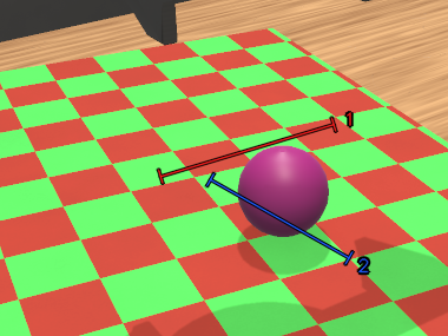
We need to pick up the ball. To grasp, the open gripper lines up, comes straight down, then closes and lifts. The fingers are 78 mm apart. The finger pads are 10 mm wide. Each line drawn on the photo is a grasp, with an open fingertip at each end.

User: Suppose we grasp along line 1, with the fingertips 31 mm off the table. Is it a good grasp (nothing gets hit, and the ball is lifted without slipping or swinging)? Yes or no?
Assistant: No
